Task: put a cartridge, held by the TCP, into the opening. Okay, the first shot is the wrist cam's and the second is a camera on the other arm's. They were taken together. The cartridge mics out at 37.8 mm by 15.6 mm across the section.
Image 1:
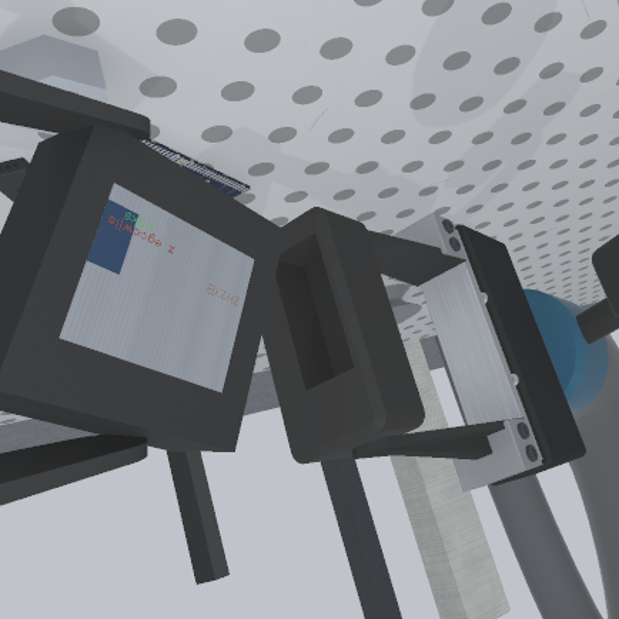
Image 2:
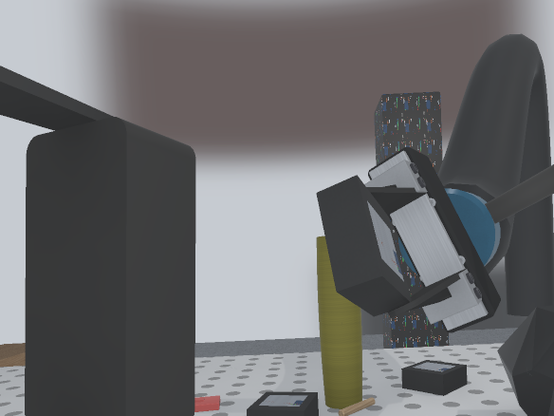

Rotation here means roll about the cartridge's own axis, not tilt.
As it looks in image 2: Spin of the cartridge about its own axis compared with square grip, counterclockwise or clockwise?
Clockwise
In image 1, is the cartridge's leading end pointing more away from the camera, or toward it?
Away
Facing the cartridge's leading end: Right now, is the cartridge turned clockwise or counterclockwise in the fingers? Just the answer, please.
Clockwise
